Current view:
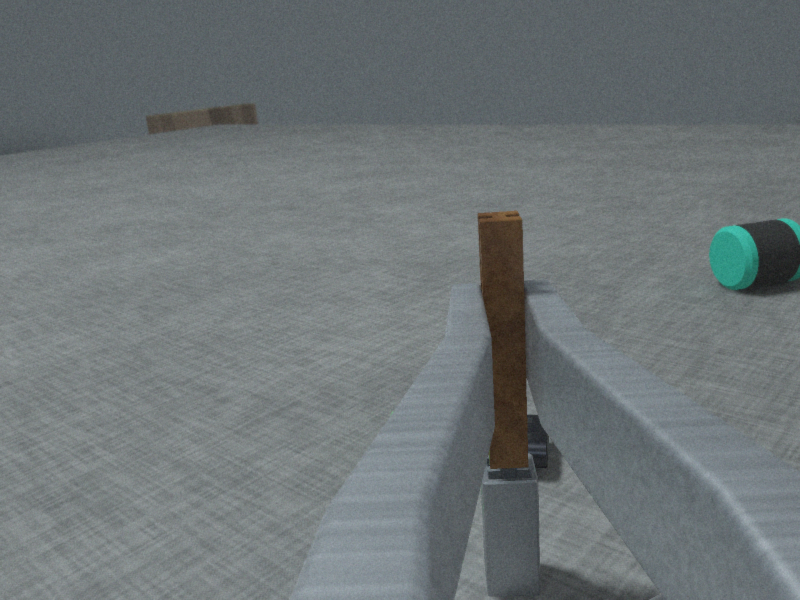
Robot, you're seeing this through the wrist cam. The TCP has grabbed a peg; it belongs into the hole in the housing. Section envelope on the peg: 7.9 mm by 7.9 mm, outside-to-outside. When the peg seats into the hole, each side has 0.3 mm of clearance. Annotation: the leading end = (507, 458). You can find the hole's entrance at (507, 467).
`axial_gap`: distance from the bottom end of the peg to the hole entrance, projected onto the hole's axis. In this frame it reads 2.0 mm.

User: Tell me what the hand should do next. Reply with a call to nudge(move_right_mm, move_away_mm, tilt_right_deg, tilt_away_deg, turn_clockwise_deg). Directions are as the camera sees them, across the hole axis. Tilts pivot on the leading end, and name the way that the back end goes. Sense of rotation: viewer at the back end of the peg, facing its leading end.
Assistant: nudge(0.0, -0.1, 0, 0, 0)
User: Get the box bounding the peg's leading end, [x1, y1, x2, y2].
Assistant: [487, 448, 528, 469]
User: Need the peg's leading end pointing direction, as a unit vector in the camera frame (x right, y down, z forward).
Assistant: [0.08, 0.95, 0.31]
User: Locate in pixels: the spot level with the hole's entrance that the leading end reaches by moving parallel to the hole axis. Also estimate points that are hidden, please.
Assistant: (507, 467)
